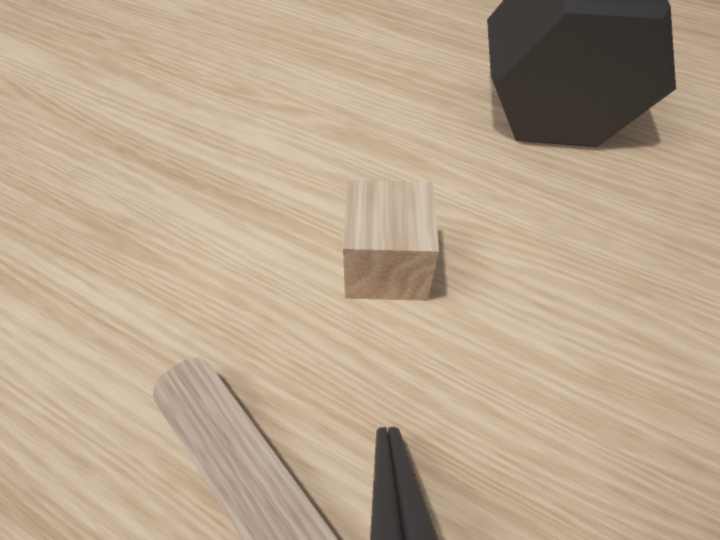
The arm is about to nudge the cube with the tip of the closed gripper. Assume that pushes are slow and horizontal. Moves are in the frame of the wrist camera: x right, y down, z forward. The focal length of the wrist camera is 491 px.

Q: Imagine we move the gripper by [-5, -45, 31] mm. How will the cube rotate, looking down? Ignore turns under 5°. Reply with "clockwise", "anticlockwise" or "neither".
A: clockwise

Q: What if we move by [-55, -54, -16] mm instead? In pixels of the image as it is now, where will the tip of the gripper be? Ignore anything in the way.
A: [171, 240]

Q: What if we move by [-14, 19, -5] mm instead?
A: [337, 510]
